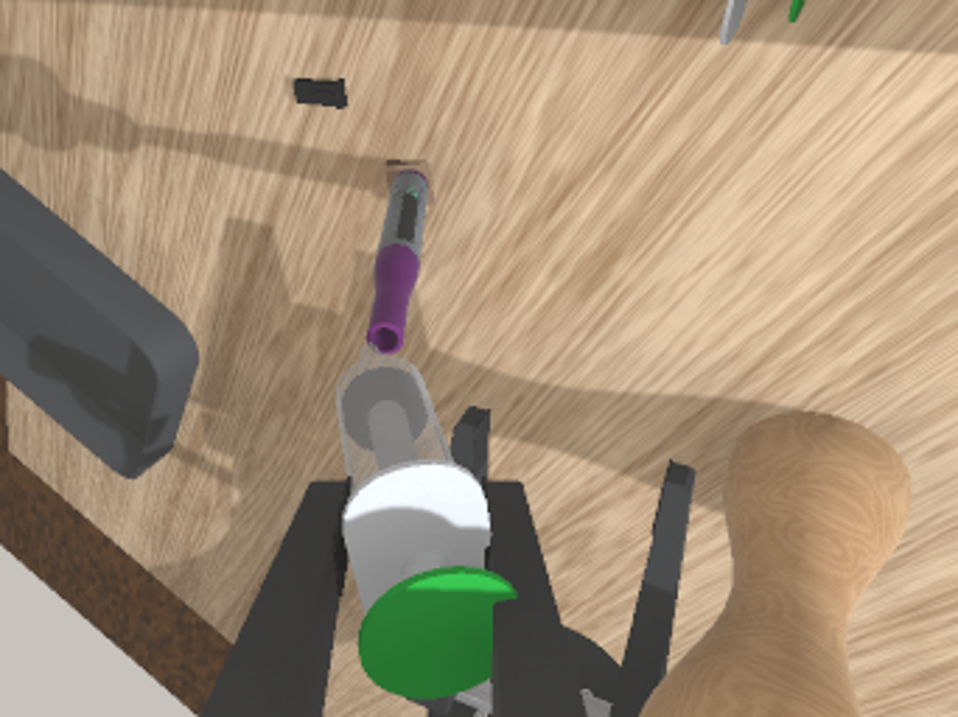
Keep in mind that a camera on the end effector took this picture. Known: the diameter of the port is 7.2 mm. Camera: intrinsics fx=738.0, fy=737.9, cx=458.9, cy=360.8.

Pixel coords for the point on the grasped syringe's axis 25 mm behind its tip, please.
(381, 396)

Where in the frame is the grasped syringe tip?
(369, 350)

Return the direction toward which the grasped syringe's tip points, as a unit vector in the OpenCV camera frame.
[-0.22, -0.45, 0.87]

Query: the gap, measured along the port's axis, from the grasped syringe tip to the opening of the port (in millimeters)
0.7

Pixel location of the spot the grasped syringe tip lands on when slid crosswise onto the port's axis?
(384, 341)

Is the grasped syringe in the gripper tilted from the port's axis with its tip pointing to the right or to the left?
left

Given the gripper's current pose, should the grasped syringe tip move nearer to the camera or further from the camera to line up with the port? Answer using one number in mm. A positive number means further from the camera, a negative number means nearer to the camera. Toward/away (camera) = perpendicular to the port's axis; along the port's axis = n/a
-3.6

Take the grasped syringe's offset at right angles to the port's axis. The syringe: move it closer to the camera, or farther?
Closer

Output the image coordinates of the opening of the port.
(384, 339)

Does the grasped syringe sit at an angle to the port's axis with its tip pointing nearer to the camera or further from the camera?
further

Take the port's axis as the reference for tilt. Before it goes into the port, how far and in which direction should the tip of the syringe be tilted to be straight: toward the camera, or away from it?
8° toward the camera
